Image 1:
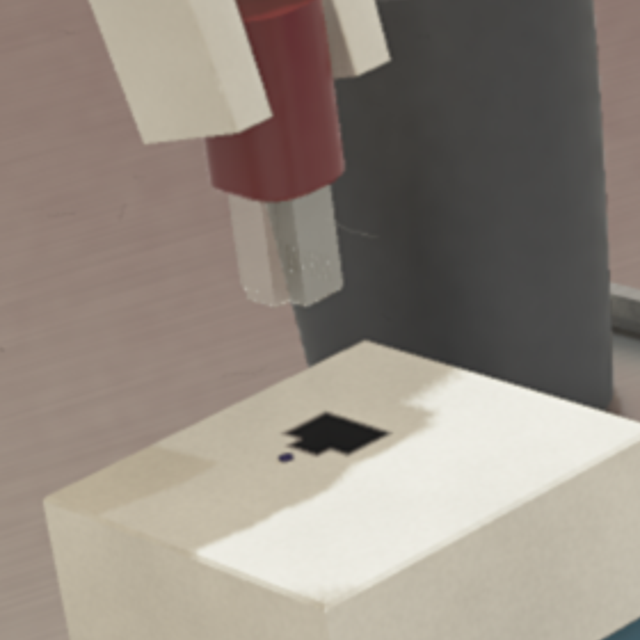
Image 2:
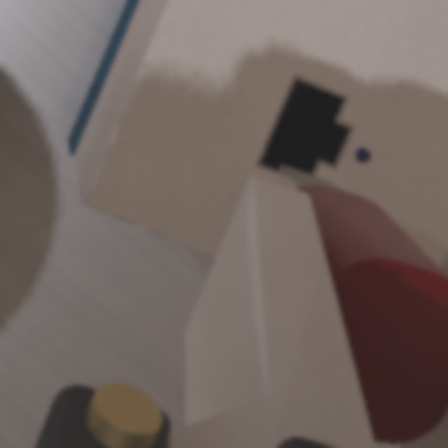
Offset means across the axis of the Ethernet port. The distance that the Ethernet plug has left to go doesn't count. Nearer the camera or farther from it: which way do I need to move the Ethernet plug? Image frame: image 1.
Nearer the camera.
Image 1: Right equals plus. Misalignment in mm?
-2.6 mm
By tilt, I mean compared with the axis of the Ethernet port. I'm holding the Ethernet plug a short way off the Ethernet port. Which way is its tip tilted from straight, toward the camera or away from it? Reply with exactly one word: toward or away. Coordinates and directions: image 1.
away
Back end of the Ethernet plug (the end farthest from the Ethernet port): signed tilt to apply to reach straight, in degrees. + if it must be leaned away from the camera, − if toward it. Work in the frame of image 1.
2°
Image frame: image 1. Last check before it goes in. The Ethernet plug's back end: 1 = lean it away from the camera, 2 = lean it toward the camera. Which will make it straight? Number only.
1
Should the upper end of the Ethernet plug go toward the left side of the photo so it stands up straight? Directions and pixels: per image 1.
Yes
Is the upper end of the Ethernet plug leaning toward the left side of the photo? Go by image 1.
No
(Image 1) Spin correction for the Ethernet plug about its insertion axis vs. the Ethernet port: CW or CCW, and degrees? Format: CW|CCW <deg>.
CW 4
